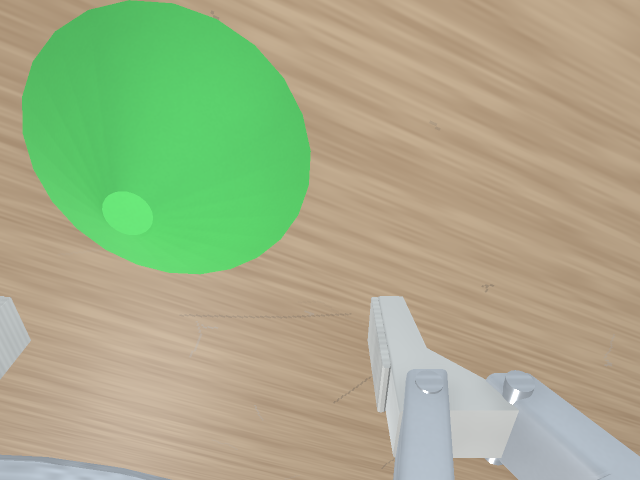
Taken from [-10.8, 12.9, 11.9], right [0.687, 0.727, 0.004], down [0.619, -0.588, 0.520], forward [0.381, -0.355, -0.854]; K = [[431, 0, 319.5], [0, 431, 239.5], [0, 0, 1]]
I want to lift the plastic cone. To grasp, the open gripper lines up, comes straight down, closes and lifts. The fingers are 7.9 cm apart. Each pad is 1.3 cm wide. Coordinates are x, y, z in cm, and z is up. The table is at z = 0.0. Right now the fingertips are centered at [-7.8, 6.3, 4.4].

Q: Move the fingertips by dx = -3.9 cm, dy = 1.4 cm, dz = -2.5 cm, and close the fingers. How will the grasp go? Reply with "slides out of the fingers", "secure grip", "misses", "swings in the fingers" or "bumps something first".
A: slides out of the fingers

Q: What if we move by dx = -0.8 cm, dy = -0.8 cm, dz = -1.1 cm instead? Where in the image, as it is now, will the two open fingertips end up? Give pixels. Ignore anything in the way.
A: [4, 287] and [320, 287]
